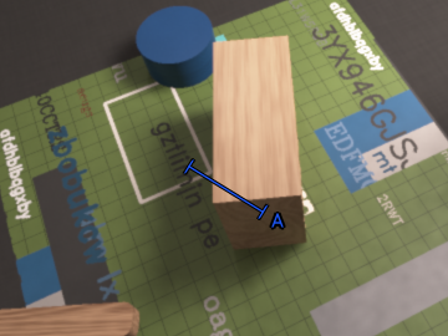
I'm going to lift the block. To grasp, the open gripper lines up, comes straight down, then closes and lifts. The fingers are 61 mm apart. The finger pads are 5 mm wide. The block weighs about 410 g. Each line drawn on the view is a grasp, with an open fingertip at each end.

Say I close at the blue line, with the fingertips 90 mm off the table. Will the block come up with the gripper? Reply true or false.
false
